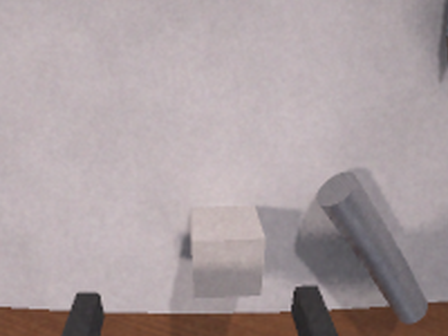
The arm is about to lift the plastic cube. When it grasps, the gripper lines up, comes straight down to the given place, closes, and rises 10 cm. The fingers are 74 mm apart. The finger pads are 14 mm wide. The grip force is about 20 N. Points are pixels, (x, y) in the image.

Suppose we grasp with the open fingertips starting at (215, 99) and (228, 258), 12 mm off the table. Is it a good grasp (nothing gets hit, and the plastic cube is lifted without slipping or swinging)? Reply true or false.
false
